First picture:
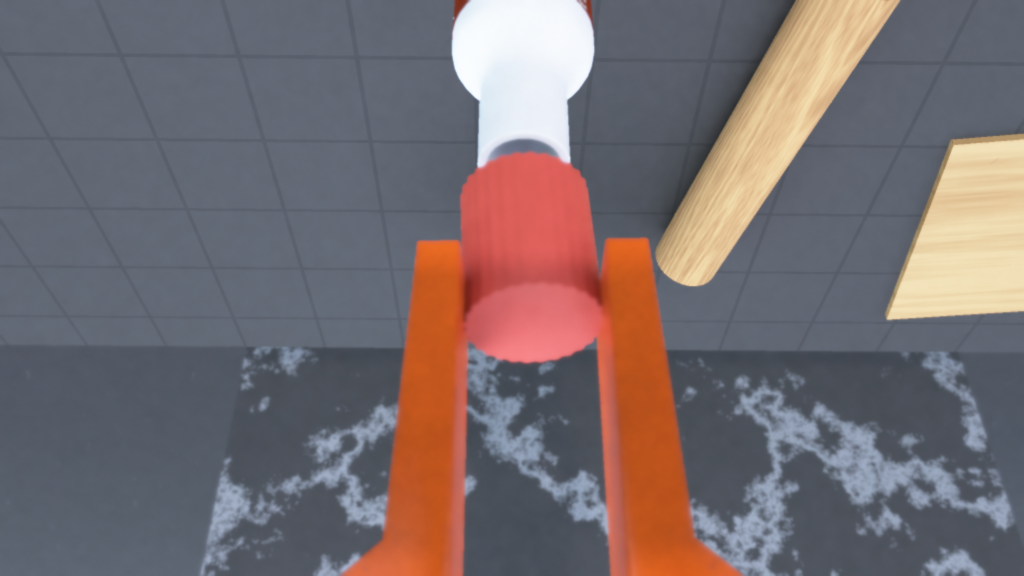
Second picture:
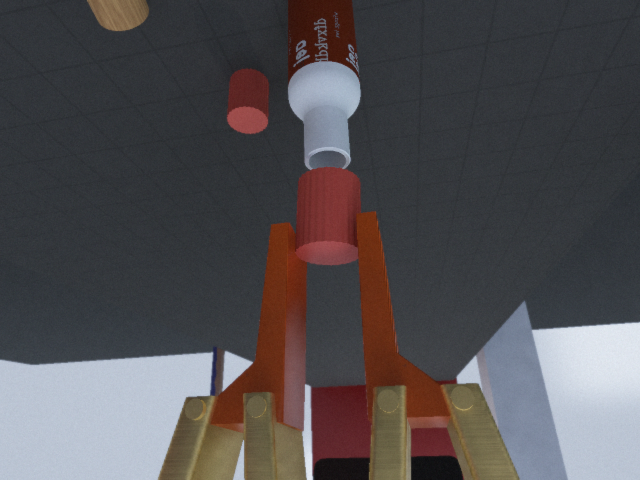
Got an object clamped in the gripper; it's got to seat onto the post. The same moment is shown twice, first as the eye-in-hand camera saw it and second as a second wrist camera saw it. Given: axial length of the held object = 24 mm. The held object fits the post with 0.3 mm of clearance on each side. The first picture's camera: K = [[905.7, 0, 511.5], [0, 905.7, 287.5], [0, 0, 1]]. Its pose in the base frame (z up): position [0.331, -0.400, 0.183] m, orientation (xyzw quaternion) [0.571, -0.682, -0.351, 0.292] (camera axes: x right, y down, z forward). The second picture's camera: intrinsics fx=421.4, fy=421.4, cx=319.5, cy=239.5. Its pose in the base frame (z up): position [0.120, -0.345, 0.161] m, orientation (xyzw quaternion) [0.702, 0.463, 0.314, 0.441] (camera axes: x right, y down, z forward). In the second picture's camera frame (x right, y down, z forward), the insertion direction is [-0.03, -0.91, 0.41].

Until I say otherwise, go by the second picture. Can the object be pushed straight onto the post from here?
No. Swing the object's tail end 3° to the right, pivoting on its leading end. Move the object 1 mm nearer to the camera. Then slide it straight on.
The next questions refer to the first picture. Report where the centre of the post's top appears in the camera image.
(523, 165)
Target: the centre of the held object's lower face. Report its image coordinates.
(524, 197)
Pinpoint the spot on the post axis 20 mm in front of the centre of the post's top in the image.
(524, 265)
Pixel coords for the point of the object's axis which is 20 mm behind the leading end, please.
(532, 303)
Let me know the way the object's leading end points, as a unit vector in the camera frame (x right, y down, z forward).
[-0.05, -0.80, 0.59]
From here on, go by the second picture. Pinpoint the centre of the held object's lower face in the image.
(329, 183)
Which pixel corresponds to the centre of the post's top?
(327, 161)
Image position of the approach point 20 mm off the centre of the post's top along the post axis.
(330, 217)
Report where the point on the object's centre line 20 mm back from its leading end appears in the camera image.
(328, 242)
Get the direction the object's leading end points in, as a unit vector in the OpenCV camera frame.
[0.02, -0.92, 0.39]
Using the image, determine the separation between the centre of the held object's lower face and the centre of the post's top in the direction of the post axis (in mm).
8 mm
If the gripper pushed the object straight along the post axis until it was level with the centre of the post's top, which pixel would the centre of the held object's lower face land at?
(328, 163)
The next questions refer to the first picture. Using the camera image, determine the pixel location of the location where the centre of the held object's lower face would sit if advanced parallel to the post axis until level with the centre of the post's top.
(523, 161)
